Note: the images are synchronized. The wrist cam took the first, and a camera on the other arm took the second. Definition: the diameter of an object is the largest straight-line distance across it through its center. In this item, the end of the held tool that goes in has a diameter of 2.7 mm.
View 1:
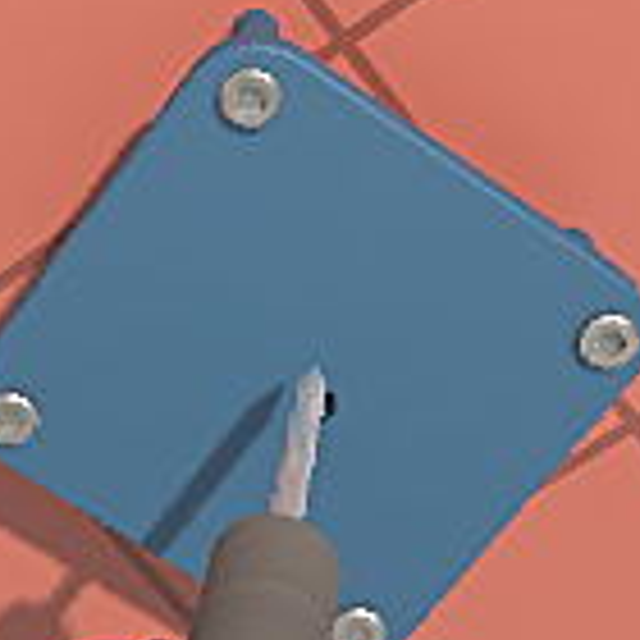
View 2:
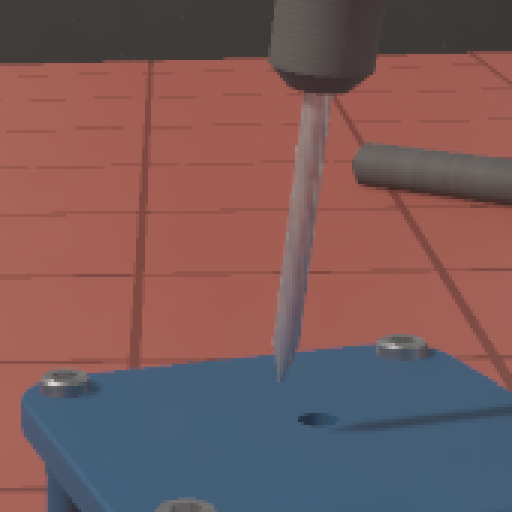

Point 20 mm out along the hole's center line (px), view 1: [318, 521]
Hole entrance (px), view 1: [315, 404]
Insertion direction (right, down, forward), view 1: [-0.01, -0.29, 0.96]
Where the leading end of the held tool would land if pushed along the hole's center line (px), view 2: [279, 438]
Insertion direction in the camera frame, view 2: [0.03, 0.92, 0.39]
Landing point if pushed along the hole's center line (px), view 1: [315, 336]
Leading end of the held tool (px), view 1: [316, 366]
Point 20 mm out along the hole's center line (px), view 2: [324, 232]
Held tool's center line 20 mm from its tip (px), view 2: [306, 188]
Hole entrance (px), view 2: [318, 419]

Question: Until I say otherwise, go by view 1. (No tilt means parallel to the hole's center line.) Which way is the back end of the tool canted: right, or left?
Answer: It's canted left.

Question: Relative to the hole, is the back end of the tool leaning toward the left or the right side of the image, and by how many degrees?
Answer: Toward the left side, 7 degrees

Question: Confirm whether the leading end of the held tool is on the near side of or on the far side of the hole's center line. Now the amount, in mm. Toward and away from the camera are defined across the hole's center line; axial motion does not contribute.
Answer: Near side, 7.5 mm
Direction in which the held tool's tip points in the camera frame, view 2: [-0.05, 0.89, 0.45]
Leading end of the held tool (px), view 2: [281, 381]
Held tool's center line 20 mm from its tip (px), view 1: [291, 484]
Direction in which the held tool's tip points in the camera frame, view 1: [0.11, -0.29, 0.95]
